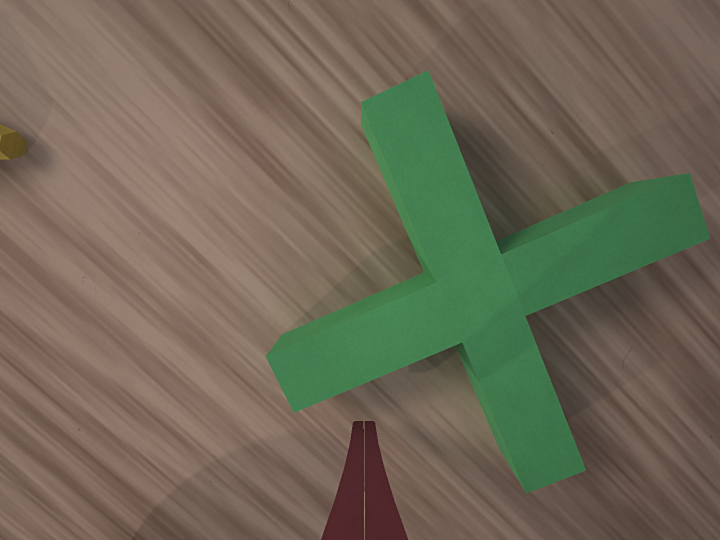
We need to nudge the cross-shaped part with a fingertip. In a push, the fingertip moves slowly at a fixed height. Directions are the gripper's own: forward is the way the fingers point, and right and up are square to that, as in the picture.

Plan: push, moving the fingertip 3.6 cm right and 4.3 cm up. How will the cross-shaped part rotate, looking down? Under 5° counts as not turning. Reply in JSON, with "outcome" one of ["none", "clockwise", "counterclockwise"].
{"outcome": "none"}
